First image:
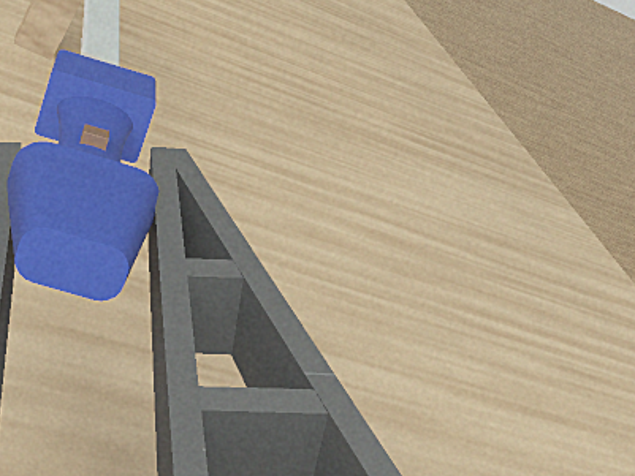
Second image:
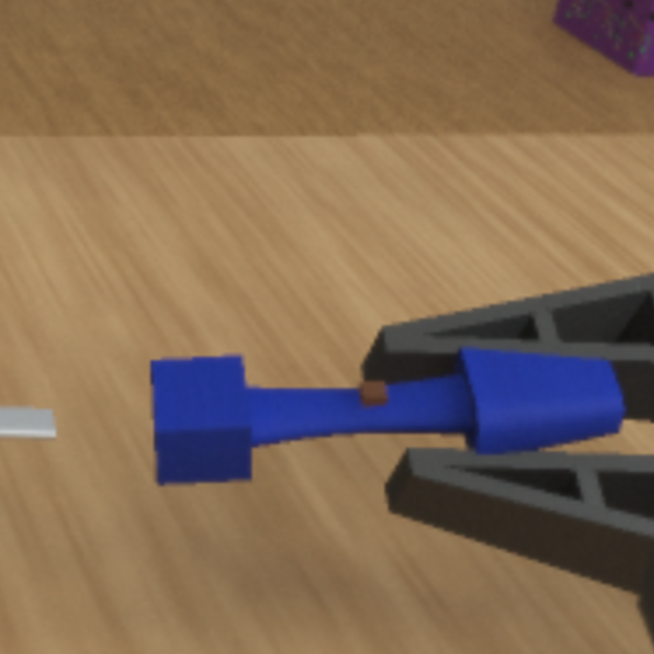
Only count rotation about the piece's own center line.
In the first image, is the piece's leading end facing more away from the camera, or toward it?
away

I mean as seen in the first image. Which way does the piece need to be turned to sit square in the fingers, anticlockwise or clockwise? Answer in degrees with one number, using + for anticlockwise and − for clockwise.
15
